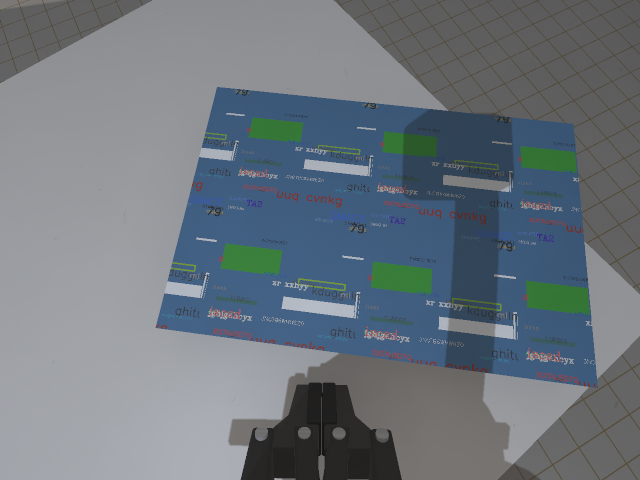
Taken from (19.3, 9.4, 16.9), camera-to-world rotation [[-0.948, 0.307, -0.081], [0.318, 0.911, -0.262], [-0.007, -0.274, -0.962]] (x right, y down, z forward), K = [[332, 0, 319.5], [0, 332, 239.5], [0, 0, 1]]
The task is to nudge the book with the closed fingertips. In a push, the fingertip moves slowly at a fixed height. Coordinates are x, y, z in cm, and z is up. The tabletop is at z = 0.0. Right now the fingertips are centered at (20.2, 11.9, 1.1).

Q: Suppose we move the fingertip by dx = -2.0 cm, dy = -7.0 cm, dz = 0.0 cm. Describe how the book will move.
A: It slides, and turns clockwise by about 20° (seen from above).

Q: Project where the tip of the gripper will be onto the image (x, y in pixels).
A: (314, 237)

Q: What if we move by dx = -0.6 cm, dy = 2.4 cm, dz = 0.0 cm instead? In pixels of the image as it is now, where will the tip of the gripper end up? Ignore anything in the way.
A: (354, 453)

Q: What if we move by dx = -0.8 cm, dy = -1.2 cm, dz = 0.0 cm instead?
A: (331, 364)

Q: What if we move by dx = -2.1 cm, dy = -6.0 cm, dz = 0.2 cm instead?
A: (323, 256)

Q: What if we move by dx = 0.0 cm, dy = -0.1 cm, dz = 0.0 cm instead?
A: (320, 396)
